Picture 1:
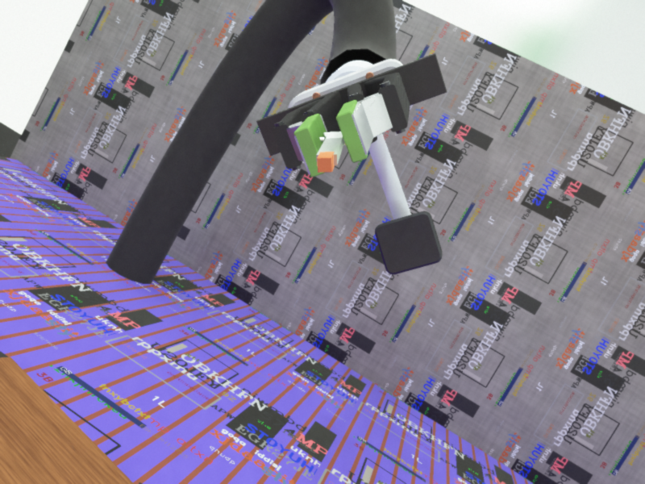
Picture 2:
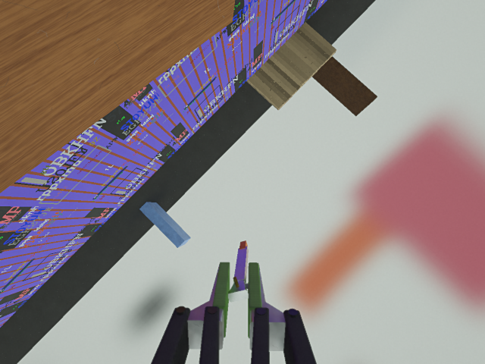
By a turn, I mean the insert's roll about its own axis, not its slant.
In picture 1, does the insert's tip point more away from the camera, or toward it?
Toward
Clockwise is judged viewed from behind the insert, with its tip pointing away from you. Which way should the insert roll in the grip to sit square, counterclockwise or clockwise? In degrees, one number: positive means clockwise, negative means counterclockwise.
17
